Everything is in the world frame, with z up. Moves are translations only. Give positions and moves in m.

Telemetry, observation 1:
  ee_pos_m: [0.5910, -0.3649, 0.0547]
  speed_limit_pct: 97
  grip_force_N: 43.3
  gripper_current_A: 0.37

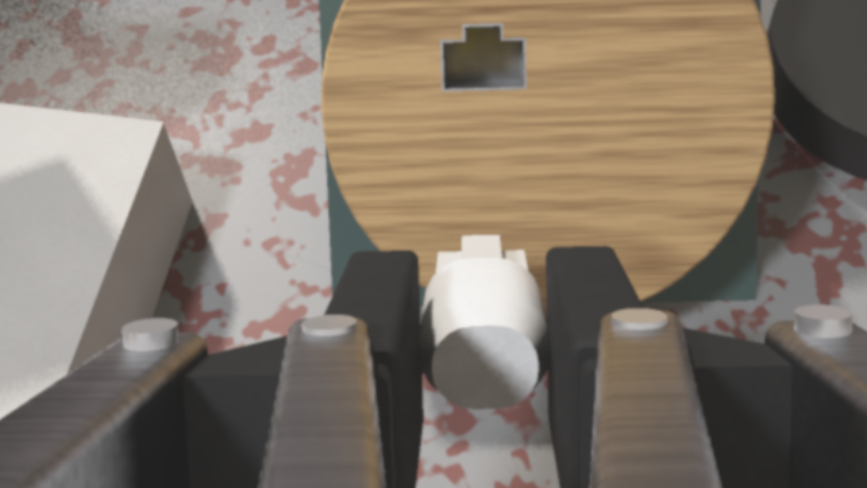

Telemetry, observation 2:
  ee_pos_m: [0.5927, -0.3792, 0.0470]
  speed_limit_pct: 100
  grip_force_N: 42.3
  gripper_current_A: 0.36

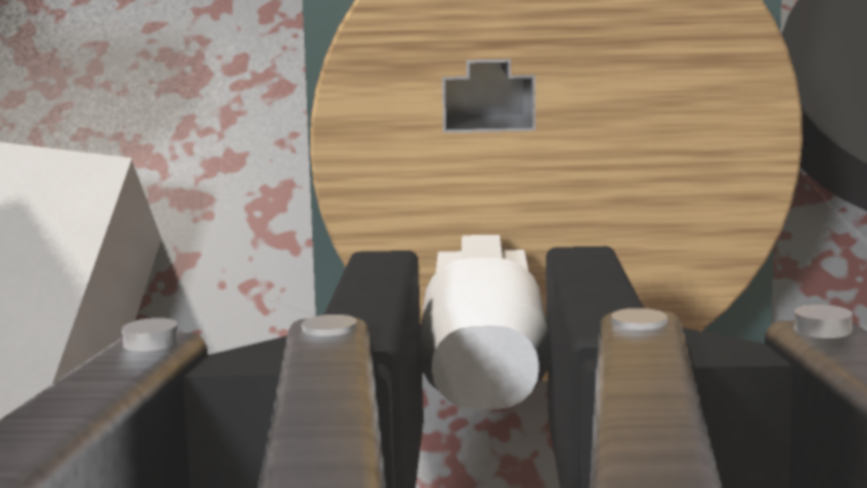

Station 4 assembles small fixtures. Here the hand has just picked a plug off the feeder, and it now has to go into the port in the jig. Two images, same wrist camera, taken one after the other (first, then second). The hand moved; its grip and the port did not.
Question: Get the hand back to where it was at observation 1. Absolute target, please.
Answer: [0.5910, -0.3649, 0.0547]
